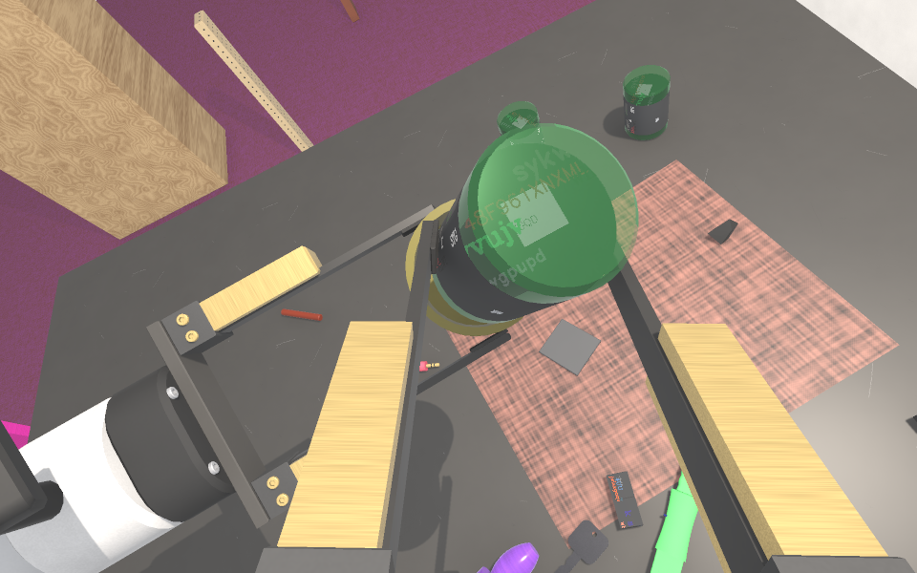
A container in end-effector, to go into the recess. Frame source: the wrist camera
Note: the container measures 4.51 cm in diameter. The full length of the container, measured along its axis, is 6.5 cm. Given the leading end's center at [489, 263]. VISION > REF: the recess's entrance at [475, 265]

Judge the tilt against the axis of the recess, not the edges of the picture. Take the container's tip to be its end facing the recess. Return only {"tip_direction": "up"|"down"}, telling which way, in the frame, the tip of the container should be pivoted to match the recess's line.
{"tip_direction": "up"}
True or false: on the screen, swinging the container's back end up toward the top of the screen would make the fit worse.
True
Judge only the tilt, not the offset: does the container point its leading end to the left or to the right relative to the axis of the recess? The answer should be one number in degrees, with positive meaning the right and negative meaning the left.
-13
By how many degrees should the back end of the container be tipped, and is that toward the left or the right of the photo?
13°, toward the left.
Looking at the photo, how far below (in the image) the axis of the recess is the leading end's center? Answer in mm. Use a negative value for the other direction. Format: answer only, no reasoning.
0.6
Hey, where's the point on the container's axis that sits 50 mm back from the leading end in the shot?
[536, 223]
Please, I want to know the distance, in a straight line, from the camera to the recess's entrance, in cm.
19.8 cm
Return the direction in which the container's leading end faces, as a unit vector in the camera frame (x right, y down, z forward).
[-0.20, 0.17, 0.96]
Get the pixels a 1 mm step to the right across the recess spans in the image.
2.5
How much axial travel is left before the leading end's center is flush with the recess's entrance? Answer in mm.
Unclear from nearly end-on: about 4 to 25 mm. A side view would settle it.
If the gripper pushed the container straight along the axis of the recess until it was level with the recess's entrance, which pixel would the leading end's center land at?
[488, 266]
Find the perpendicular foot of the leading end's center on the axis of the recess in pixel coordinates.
[475, 262]
